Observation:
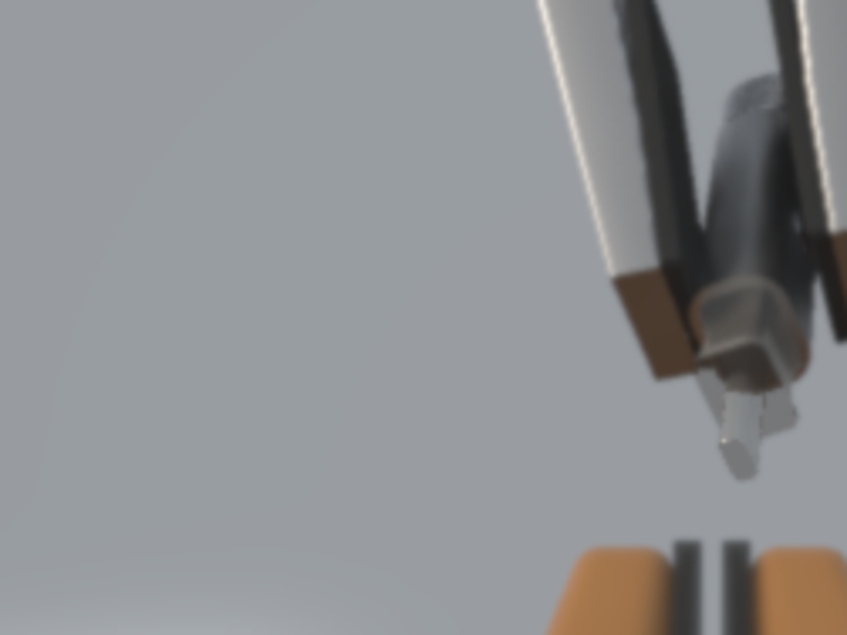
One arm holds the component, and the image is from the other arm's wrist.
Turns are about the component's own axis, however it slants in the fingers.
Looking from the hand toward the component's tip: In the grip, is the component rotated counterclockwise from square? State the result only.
No
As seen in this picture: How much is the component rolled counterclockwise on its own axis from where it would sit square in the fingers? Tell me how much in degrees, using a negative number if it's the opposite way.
11
